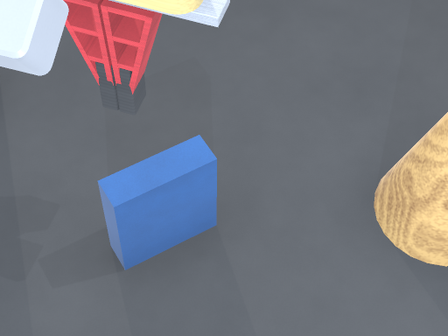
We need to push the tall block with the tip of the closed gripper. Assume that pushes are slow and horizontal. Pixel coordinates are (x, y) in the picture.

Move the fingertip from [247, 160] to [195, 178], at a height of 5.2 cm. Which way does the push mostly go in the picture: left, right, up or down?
left

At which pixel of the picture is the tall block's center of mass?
[161, 204]

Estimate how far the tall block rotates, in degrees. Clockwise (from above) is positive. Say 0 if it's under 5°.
0
